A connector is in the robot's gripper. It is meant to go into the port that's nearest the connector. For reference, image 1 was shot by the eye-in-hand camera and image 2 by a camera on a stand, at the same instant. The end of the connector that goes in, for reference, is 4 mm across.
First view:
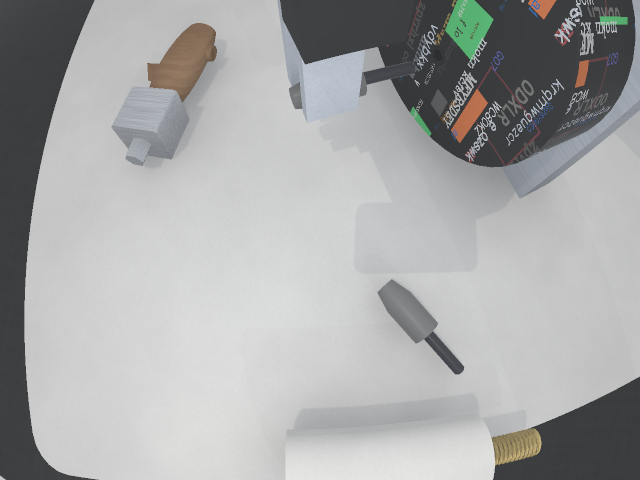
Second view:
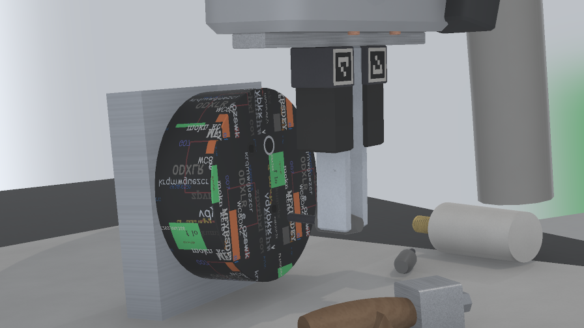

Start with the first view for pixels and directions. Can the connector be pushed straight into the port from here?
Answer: Not yet. Tilt the connector's back end 6° toward the camera, pivoting on its tip. Move the connector 2.0 mm up in the image and 3.3 mm toward the camera. Then slide it straight in.
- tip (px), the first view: [413, 67]
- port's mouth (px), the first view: [437, 55]
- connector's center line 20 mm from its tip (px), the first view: [353, 81]
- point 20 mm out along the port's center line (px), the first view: [383, 68]
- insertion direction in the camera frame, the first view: [0.91, -0.39, 0.16]
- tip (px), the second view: [288, 217]
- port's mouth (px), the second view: [274, 208]
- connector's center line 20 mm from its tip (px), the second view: [324, 221]
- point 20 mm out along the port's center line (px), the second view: [311, 209]
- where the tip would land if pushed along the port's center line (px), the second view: [274, 216]
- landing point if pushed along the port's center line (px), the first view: [433, 62]
